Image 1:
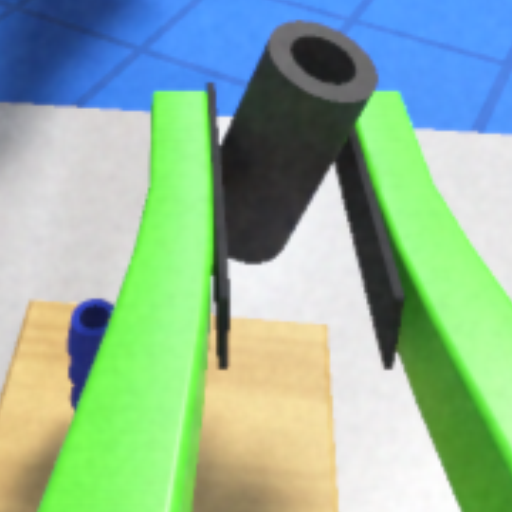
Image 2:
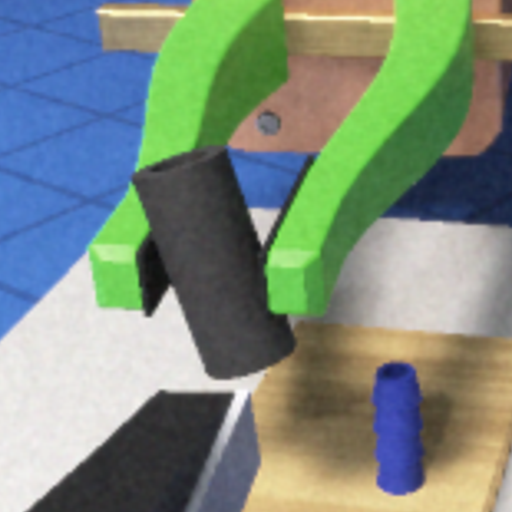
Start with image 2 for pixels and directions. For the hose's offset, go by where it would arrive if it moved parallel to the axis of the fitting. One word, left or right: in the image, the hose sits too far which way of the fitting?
left

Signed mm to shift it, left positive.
-19.6 mm

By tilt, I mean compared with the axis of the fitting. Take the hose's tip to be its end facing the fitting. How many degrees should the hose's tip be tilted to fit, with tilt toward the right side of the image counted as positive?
-14°

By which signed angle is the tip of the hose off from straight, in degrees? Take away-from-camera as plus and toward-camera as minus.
-12°

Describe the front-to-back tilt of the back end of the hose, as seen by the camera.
Leaning away from the camera

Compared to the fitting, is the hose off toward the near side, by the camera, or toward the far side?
Toward the near side, 4.8 mm.

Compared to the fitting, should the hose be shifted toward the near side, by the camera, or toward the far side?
Toward the far side, 4.8 mm.

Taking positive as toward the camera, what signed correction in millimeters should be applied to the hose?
-4.8 mm
